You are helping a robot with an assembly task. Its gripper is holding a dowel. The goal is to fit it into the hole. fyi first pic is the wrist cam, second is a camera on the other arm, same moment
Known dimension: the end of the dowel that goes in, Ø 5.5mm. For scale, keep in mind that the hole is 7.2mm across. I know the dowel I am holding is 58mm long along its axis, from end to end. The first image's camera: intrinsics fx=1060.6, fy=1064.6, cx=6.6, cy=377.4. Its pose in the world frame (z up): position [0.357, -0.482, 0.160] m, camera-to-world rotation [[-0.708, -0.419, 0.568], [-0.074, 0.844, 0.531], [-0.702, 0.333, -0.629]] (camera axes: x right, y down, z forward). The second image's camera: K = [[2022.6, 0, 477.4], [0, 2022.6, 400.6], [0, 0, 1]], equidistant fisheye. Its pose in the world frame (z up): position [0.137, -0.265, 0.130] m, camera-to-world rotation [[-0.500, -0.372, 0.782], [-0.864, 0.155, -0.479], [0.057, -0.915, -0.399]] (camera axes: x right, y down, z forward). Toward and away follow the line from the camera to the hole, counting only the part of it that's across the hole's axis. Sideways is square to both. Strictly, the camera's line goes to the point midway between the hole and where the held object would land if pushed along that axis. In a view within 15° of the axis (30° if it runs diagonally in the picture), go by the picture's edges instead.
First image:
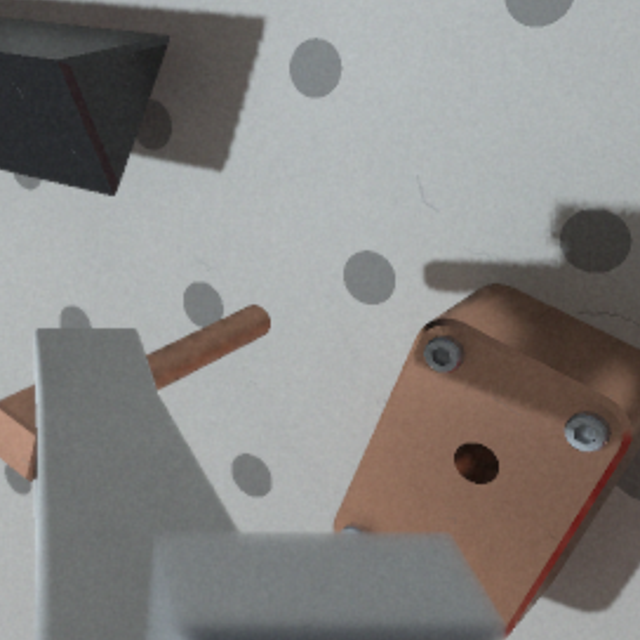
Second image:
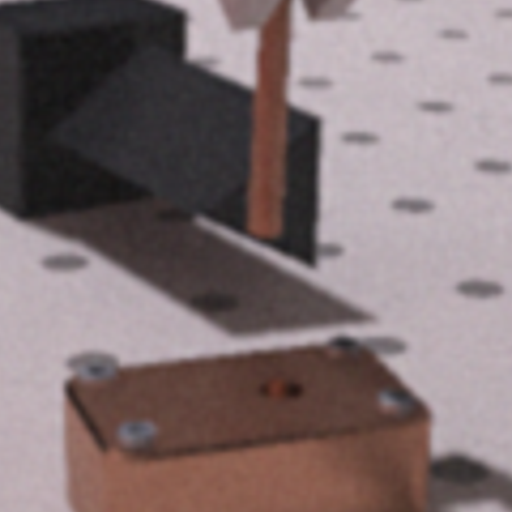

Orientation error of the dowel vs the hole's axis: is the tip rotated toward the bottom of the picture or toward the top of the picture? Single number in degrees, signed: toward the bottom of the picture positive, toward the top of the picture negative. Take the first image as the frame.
+1
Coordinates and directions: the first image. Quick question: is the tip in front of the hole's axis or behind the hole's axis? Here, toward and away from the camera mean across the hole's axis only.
Behind
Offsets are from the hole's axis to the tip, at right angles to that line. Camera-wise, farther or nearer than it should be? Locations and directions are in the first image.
Farther
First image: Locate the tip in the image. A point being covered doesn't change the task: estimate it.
x=257, y=320
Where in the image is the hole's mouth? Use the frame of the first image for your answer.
x=476, y=463
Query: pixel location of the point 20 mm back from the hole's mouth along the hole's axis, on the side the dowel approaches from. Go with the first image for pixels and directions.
x=418, y=515
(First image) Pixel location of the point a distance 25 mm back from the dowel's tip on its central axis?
x=165, y=366
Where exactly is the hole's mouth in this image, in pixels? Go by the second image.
x=281, y=389
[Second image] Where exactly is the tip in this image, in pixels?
x=264, y=232
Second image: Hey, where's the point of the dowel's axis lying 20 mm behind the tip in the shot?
x=270, y=118
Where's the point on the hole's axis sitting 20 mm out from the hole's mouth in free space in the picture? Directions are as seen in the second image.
x=283, y=266
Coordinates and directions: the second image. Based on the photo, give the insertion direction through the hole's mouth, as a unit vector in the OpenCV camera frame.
[-0.06, 0.92, 0.40]
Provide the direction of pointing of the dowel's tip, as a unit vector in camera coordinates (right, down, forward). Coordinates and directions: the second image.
[-0.08, 0.92, 0.38]
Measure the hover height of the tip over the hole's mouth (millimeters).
11.9
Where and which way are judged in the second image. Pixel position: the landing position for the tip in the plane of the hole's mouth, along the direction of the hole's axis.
x=263, y=298
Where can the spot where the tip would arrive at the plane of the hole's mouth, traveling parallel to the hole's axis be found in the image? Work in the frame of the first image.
x=295, y=299
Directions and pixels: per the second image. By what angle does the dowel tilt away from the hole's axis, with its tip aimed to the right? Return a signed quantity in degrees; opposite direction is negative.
-1
